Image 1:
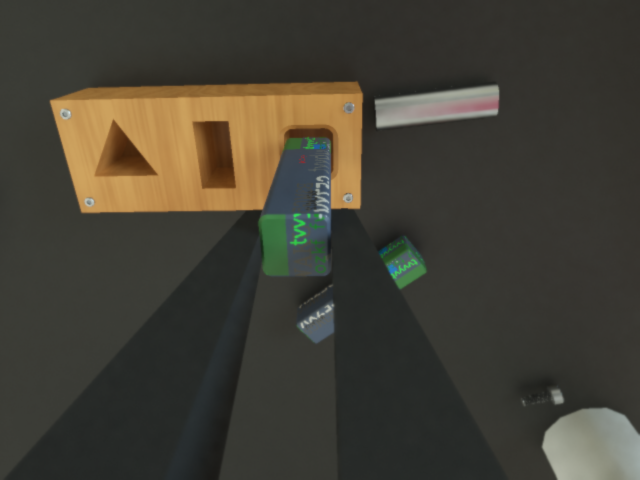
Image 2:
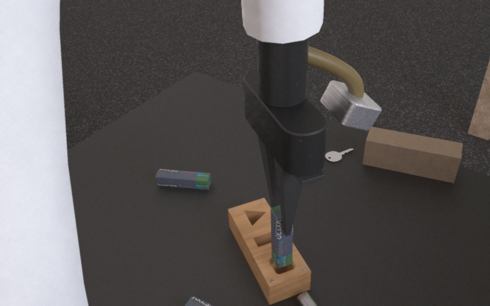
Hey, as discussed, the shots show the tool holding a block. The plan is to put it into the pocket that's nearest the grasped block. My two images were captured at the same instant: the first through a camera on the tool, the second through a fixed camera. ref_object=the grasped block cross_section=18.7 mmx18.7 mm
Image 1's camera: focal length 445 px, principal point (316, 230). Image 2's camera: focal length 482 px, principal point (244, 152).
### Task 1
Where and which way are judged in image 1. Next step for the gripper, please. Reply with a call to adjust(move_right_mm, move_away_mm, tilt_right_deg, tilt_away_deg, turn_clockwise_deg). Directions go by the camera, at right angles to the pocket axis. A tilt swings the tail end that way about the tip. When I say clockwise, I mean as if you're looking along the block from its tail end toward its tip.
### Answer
adjust(-0.2, -0.2, 0, 0, 0)
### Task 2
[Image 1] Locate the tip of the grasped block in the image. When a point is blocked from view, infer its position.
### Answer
(308, 159)
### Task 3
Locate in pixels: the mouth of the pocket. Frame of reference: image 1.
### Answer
(308, 154)
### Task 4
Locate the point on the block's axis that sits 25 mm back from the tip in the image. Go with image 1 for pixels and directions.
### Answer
(305, 179)
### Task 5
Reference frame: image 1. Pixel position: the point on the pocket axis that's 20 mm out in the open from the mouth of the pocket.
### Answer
(307, 169)
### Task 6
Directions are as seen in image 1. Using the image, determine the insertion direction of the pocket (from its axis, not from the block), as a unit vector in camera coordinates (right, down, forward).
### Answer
[0.02, -0.44, 0.90]
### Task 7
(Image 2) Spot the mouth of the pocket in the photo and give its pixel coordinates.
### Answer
(282, 263)
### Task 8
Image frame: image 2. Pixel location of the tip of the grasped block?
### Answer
(281, 260)
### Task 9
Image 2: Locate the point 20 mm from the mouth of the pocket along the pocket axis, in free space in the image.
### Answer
(282, 252)
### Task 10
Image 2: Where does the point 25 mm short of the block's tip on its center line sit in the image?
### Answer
(281, 245)
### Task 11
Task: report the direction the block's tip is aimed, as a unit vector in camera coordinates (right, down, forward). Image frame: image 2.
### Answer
[0.05, 0.79, 0.62]
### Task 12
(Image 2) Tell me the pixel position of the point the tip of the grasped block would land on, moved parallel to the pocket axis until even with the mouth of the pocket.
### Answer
(281, 263)
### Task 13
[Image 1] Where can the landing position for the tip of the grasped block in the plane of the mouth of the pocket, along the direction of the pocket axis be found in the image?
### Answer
(309, 154)
